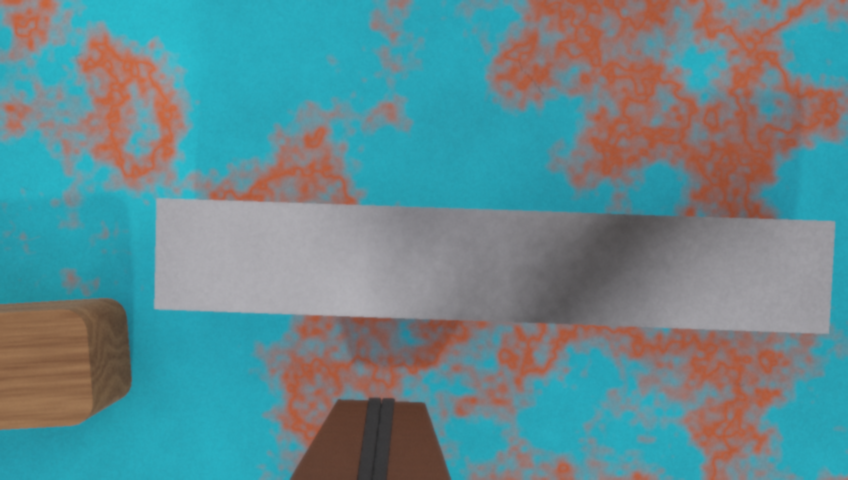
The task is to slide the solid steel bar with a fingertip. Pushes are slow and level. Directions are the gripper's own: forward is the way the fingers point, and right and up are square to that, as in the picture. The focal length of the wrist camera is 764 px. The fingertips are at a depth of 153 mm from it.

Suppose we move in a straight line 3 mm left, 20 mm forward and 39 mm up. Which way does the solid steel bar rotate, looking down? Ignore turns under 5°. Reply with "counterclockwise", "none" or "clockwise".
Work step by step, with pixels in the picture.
The push goes from [382, 420] to [373, 201].
In the picture, it goes mostly up.
The center of mass is at [487, 261].
The push's line passes left of the center of mass.
Pushing up, left of the center of mass, turns it clockwise.
Answer: clockwise
